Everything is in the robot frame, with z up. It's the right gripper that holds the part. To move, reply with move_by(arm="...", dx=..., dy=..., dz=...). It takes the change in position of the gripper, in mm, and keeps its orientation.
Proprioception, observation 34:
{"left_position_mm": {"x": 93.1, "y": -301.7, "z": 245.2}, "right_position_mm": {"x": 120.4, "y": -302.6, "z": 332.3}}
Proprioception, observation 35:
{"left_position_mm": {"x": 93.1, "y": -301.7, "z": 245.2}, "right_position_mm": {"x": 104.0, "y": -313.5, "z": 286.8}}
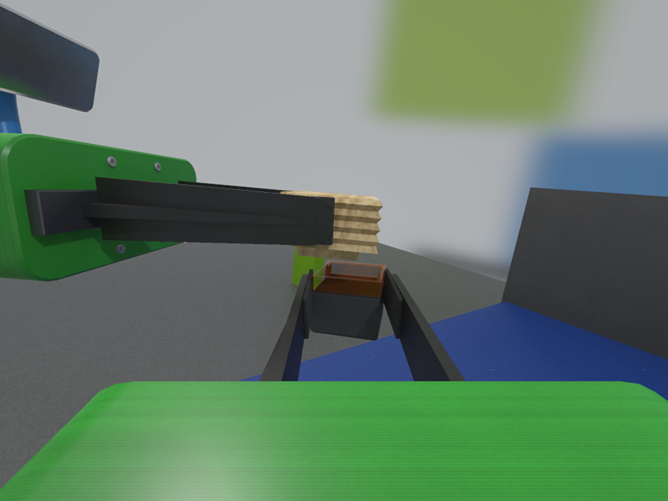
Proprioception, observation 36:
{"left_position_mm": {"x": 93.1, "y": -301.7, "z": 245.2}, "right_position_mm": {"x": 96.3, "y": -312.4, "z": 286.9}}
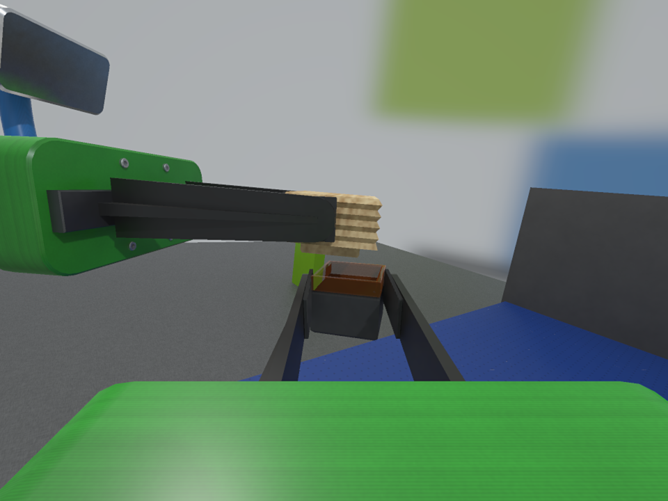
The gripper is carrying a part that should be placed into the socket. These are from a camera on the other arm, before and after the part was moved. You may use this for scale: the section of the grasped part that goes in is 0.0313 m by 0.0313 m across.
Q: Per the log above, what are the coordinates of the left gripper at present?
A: {"x": 93.1, "y": -301.7, "z": 245.2}
